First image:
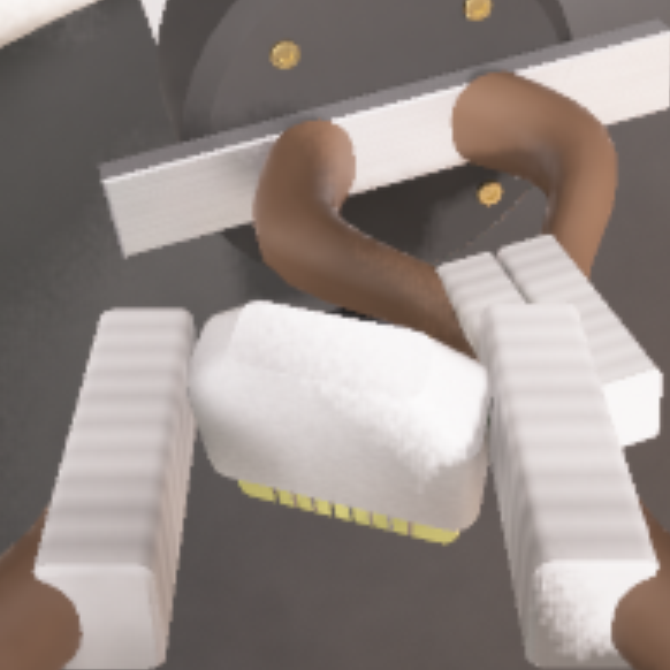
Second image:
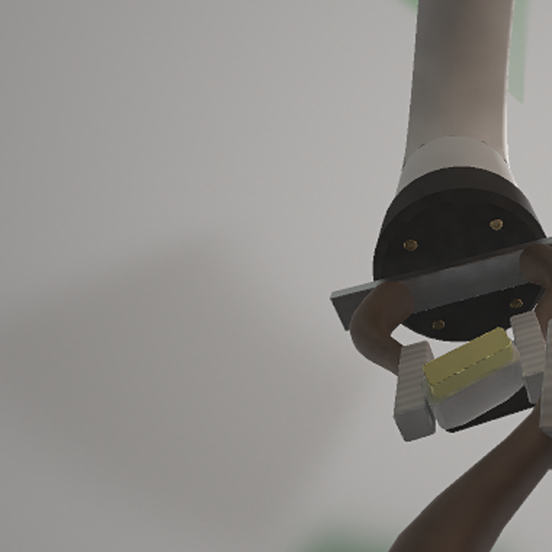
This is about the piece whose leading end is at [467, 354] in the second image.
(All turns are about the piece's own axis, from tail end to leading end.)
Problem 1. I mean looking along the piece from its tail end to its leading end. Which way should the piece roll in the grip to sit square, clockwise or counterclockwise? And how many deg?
16° counterclockwise

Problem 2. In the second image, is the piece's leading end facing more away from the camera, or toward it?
Toward

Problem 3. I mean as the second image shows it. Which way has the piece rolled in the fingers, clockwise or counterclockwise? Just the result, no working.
Counterclockwise

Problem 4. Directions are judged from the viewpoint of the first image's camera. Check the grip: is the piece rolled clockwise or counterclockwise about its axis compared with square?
Clockwise

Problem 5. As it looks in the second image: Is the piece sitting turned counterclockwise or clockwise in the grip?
Counterclockwise
